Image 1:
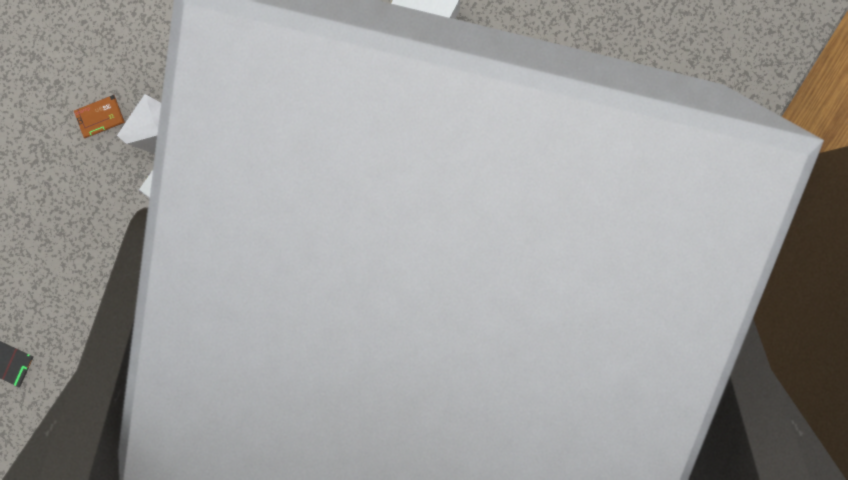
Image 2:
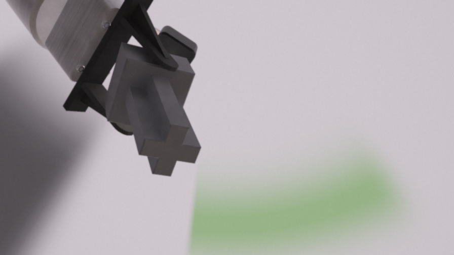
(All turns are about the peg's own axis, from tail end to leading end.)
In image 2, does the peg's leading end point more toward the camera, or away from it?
toward
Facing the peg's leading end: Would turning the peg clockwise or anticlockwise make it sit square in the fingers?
clockwise
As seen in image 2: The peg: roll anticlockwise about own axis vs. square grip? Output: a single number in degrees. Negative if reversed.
13
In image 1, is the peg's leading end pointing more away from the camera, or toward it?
away
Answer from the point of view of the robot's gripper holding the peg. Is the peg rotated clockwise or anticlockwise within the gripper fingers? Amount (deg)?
13° clockwise
